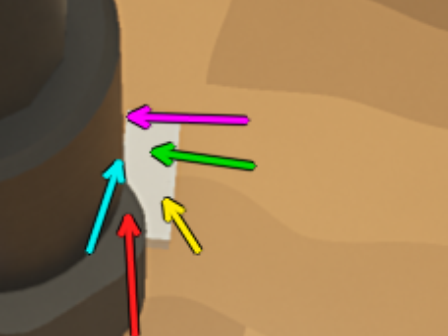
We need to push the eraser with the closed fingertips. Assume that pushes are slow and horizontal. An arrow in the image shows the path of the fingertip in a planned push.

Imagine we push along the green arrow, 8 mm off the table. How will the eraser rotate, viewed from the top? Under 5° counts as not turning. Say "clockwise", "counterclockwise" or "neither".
counterclockwise

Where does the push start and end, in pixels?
From [252, 166] to [154, 152]
